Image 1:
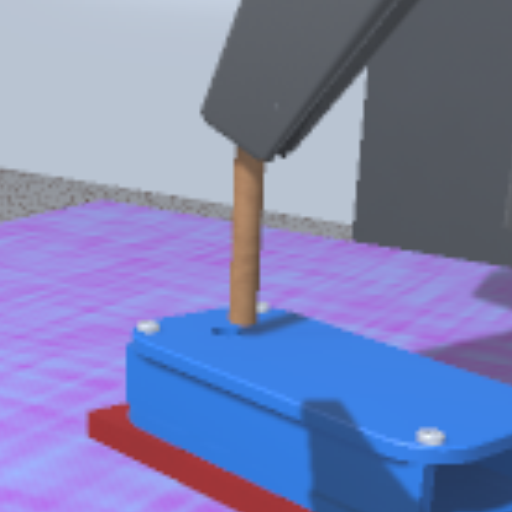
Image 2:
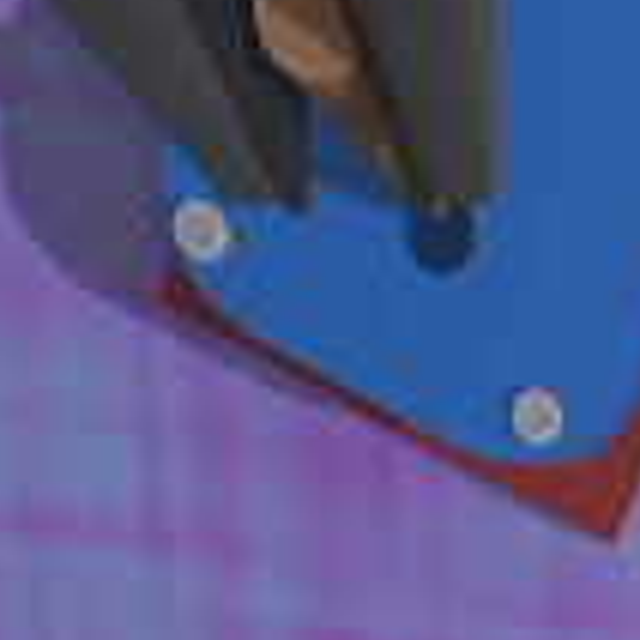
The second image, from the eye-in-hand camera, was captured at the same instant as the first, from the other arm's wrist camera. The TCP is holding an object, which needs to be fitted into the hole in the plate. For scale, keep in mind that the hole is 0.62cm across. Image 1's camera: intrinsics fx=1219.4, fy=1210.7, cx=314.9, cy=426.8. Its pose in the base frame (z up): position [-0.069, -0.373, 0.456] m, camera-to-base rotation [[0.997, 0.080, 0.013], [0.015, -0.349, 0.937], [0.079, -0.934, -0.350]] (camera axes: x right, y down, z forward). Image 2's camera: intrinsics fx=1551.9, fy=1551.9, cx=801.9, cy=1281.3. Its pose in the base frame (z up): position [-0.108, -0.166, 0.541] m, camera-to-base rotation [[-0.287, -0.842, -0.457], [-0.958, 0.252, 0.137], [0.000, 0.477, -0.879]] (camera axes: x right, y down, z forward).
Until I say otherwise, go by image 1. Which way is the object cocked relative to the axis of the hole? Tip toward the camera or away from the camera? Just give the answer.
away
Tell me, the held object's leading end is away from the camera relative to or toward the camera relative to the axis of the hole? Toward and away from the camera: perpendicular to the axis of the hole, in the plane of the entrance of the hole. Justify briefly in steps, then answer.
Image 1: tip at (243, 320), hole at (226, 331)
Image 2: tip at (423, 175), hole at (437, 229)
Let g be the gap along the axis, d the offset away from image 1's camera, and s the offset to the right in image 1
s ≈ 3.1 mm
In image 1 it looks 2.4 mm out along the axis: 0.96 g + 0.28 d = 2.4
In image 2 it looks -2.9 mm across the axis (down is positive): 0.73 d - 0.68 s = -2.9
Solving: g = 2.8 mm, d = -1.1 mm
=> toward
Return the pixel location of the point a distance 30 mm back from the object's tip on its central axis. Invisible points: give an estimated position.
(249, 169)
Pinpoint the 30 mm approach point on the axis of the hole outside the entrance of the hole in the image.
(235, 179)
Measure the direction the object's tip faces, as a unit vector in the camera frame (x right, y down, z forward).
[-0.06, 0.90, 0.44]
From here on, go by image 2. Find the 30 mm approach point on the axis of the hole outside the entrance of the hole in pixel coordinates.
(341, 174)
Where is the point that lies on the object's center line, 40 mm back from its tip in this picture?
(339, 56)
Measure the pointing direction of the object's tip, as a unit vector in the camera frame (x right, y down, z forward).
[-0.10, -0.46, 0.88]
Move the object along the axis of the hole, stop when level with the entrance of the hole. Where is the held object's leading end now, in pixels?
(431, 180)
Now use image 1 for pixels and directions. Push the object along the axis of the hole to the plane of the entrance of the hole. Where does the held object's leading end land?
(242, 334)
